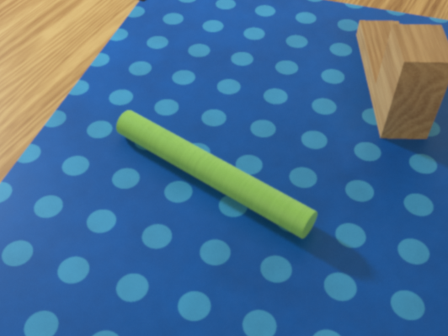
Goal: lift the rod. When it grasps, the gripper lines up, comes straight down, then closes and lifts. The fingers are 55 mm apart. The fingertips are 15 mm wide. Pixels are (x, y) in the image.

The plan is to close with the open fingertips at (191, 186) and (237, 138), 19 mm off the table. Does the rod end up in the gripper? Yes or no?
No
